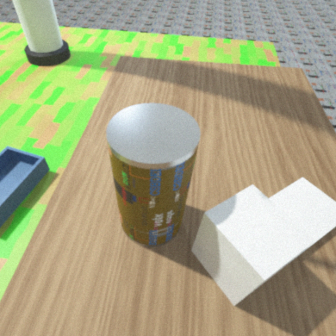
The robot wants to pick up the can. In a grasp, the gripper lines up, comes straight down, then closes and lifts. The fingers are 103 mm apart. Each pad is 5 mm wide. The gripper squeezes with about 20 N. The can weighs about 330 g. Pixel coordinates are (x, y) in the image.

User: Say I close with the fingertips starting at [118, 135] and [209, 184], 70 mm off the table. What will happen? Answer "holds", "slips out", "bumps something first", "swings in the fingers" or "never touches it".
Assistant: slips out
